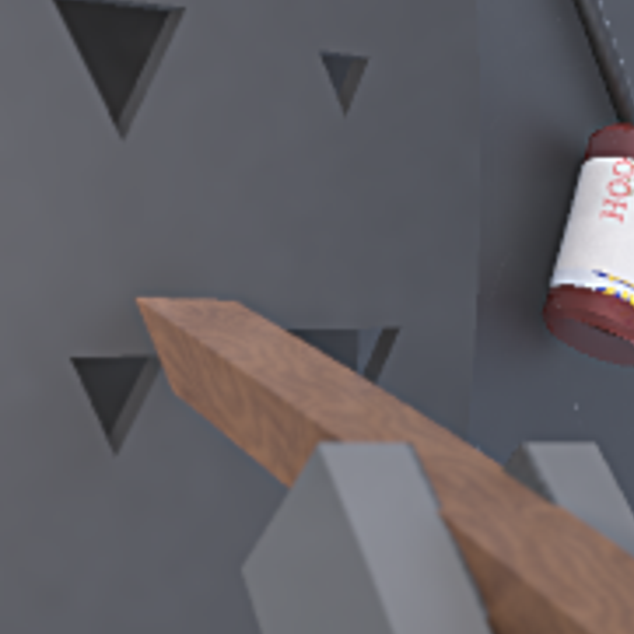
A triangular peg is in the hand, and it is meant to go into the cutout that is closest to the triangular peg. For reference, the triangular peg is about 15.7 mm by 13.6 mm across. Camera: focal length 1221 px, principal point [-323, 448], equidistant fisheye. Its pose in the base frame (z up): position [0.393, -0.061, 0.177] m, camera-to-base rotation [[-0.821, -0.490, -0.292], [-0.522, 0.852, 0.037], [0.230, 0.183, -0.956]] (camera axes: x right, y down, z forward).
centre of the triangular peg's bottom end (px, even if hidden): [180, 329]
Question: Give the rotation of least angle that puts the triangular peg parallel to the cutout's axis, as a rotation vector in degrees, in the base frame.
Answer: [15, -4, 0]
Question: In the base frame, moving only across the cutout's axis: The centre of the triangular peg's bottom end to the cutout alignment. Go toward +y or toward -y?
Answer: +y
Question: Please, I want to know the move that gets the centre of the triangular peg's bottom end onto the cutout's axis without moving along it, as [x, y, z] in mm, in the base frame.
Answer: [2.4, 12.0, 0.0]
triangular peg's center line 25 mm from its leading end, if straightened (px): [296, 350]
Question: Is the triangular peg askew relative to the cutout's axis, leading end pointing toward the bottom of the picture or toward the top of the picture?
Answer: up
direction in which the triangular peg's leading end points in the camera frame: [-0.03, -0.36, 0.93]
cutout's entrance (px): [118, 390]
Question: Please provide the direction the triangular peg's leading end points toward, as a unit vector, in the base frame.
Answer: [-0.07, -0.25, -0.96]
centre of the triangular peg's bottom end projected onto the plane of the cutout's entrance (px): [169, 327]
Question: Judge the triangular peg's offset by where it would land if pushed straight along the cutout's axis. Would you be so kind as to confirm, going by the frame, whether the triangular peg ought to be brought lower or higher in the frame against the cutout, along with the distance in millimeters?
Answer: Lower, 10.2 mm
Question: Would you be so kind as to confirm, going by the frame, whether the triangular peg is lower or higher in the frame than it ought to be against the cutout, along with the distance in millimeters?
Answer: Higher, 10.2 mm
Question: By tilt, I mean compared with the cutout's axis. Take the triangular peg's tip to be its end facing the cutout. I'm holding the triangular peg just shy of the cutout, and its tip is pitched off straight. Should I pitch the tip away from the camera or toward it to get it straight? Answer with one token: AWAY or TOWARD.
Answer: TOWARD
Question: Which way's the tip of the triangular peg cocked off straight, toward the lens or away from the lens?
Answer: Away
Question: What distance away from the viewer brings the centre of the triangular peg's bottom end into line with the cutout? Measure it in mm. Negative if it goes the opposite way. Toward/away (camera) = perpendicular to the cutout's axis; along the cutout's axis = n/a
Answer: -6.7
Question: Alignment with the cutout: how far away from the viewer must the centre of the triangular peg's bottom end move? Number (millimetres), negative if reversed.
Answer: -6.7
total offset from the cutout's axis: 12.2 mm
